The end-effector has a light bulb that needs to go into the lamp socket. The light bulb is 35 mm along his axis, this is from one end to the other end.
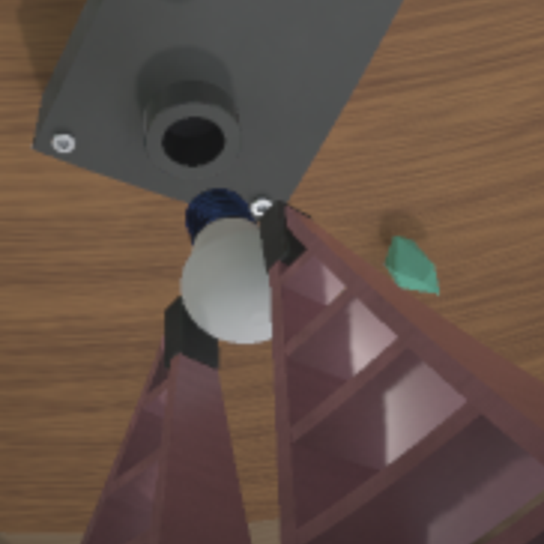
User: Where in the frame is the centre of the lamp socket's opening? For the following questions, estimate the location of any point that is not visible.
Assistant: (193, 142)
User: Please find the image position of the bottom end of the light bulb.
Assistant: (216, 213)
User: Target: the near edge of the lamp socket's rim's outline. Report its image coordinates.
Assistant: (190, 116)
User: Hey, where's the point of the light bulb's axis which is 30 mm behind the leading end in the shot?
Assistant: (252, 303)
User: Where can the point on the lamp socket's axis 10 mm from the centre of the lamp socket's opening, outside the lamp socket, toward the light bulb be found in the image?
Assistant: (196, 168)
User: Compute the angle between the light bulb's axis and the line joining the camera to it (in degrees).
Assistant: 31.4°
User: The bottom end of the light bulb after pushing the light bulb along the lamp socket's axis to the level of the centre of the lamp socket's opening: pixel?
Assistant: (205, 142)
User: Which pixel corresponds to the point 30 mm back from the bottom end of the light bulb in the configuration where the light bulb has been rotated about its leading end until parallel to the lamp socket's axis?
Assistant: (233, 324)
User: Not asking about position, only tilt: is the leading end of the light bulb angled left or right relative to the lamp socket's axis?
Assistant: Left
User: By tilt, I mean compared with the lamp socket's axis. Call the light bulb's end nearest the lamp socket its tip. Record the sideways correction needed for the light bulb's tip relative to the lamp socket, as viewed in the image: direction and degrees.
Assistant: Right, 6.2°
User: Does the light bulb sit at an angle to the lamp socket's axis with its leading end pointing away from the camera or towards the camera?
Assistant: Away
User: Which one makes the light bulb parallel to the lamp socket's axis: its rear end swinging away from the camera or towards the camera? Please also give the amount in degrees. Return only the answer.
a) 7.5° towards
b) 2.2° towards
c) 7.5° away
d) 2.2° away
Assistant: c
